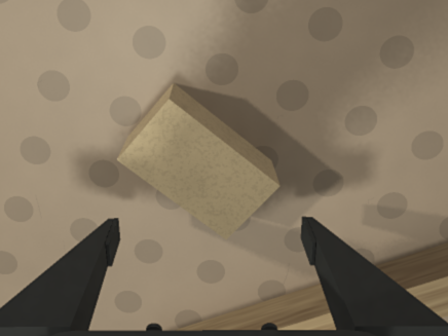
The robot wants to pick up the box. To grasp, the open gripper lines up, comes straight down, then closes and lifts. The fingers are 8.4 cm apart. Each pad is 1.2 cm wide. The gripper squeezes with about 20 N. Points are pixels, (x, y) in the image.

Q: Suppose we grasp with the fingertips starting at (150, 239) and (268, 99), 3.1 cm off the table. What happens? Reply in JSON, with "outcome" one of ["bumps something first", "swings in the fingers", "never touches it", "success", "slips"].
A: {"outcome": "never touches it"}
